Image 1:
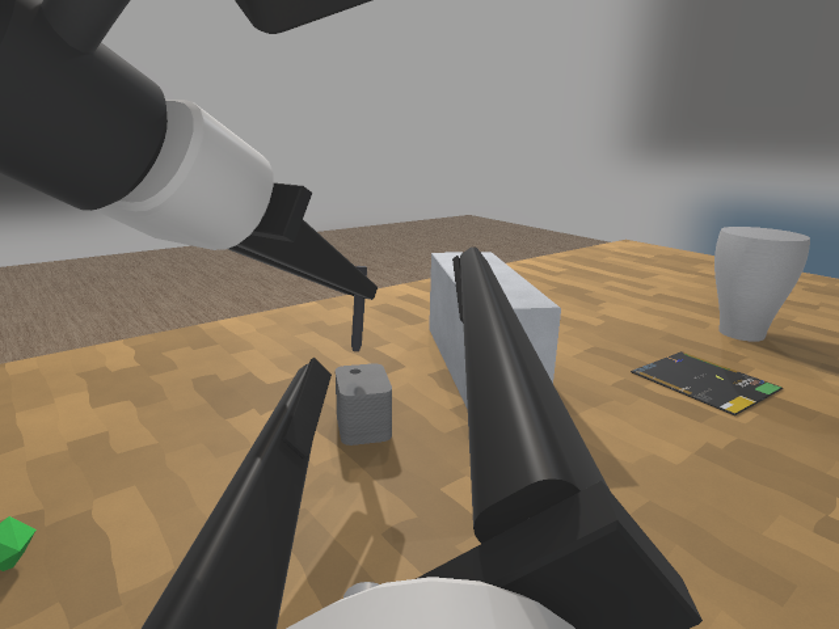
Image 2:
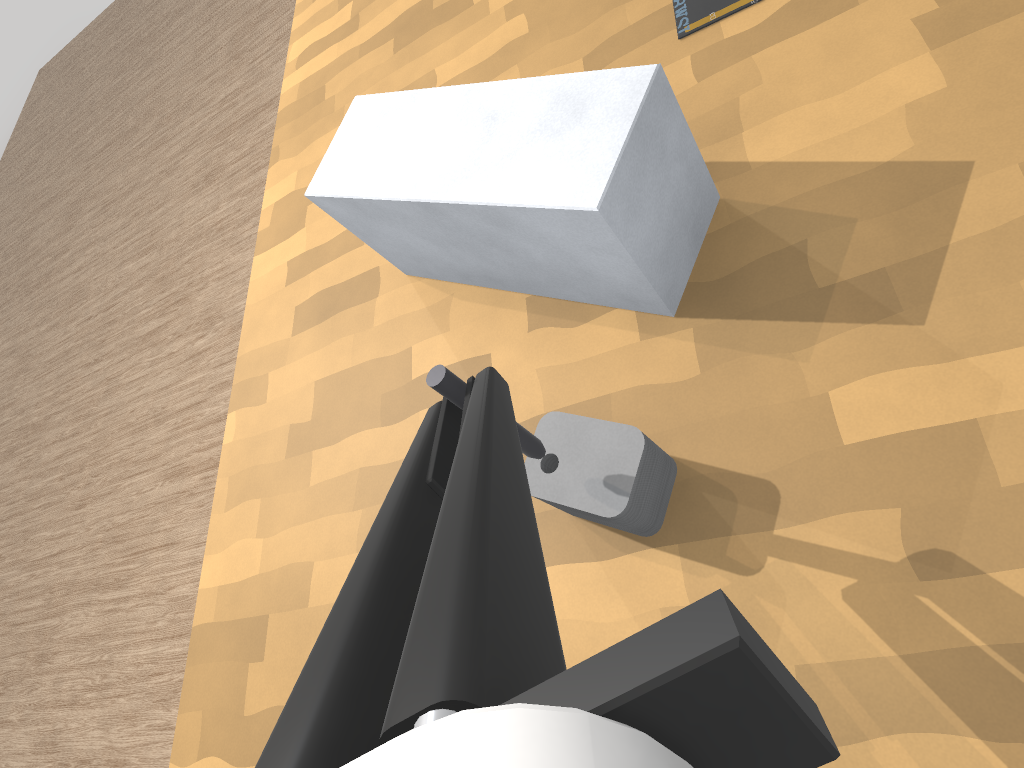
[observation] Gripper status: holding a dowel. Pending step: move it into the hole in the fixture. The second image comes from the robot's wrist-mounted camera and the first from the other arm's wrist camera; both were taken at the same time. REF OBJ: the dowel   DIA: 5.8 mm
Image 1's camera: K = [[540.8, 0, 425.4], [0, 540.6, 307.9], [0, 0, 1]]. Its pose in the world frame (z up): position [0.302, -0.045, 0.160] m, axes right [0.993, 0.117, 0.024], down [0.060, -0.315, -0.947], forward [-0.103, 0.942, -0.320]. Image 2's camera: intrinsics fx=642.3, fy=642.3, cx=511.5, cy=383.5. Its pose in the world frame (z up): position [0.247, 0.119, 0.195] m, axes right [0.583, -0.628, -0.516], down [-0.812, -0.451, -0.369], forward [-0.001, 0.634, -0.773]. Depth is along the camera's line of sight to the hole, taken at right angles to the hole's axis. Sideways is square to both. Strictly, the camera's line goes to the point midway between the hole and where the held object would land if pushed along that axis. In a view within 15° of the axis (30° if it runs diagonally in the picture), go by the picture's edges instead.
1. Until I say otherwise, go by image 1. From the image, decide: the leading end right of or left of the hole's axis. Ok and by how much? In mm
right, 0.6 mm
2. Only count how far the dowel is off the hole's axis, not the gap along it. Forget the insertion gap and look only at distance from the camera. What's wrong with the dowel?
Too close to the camera.
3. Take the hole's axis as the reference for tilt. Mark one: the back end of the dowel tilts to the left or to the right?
right
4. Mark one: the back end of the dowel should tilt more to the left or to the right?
left
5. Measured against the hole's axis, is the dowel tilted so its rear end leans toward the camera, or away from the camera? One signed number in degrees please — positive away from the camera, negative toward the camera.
6
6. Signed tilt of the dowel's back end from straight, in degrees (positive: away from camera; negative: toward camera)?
+6°
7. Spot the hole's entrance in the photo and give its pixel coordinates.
[355, 371]
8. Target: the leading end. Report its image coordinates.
[356, 350]
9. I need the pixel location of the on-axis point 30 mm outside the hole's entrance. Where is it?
[354, 321]
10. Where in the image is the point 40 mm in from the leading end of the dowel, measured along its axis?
[360, 278]
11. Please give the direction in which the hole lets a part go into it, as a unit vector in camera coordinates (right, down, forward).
[-0.02, 0.95, 0.32]
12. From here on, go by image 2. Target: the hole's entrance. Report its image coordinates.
[549, 463]
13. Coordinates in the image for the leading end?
[540, 452]
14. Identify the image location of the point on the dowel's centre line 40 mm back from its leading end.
[452, 387]
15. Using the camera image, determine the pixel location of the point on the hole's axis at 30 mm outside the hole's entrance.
[496, 432]
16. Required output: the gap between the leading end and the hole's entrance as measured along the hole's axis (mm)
14.7 mm
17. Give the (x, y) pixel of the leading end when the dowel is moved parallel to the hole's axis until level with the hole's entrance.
[563, 466]
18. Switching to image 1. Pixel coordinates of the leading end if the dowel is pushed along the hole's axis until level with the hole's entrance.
[356, 375]
